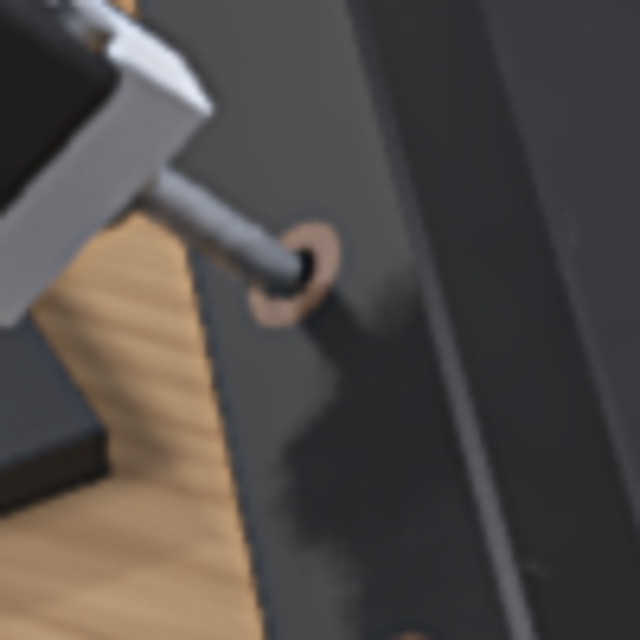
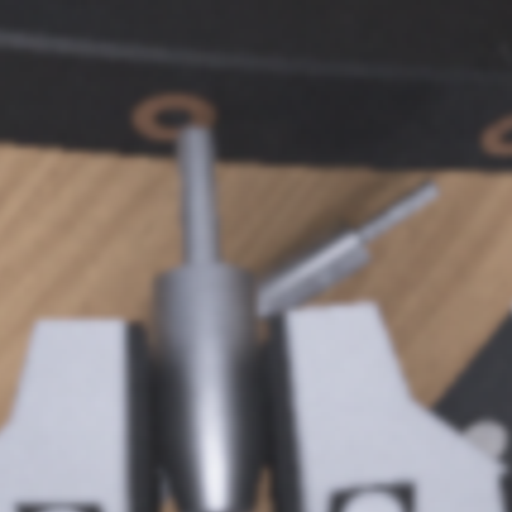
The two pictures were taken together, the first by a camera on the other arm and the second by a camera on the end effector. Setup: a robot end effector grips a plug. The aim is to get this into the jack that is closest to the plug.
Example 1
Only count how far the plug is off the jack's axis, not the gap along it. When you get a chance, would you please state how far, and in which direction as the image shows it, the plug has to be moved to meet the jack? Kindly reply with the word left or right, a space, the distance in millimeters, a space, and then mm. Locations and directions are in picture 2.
left 2.2 mm
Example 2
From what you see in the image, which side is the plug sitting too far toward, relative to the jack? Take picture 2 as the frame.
The right
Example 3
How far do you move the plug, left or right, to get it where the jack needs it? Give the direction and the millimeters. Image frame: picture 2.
2.2 mm left
